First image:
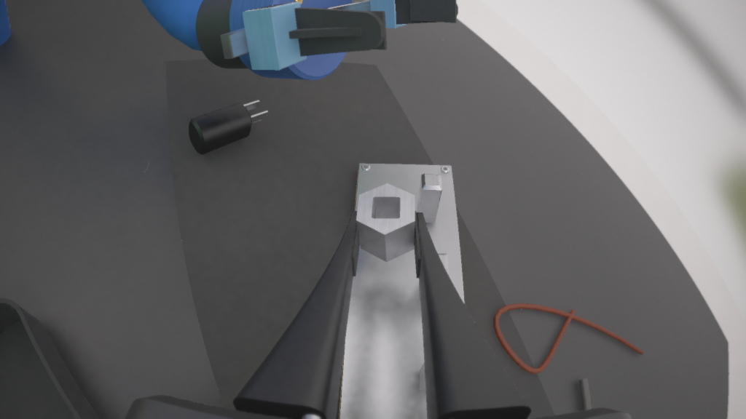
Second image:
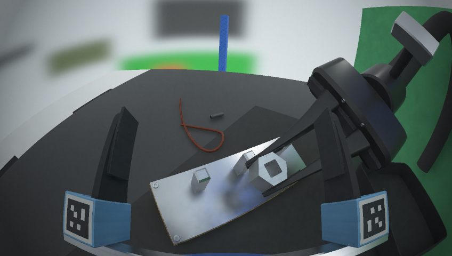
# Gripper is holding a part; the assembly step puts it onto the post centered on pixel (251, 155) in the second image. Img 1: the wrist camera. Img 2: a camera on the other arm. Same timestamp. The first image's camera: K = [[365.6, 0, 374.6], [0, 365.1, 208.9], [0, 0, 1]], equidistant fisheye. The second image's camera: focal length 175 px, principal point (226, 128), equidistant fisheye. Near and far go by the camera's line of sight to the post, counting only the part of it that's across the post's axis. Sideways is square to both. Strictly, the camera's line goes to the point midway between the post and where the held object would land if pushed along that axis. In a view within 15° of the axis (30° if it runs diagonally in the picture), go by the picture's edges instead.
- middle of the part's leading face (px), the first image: (387, 236)
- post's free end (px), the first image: (437, 262)
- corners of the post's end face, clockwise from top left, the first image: (427, 253), (446, 253), (447, 270), (427, 270)
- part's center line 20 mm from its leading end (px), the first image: (386, 213)
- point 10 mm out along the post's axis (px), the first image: (439, 253)
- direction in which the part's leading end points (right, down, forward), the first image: [0.06, 0.63, 0.78]
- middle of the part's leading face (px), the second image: (261, 176)
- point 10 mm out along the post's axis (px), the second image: (254, 151)
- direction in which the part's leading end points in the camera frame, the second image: [-0.22, 0.53, 0.82]
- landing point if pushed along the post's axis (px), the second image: (257, 180)
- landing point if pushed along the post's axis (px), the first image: (387, 246)
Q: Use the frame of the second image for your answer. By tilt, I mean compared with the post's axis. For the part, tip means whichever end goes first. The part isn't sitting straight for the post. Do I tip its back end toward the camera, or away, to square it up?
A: Away
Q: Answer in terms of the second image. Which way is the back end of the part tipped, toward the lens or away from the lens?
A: Toward the lens
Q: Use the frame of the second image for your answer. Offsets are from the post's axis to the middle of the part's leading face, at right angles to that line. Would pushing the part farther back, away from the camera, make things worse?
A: No
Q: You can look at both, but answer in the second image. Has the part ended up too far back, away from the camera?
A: No
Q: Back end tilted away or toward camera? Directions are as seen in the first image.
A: away
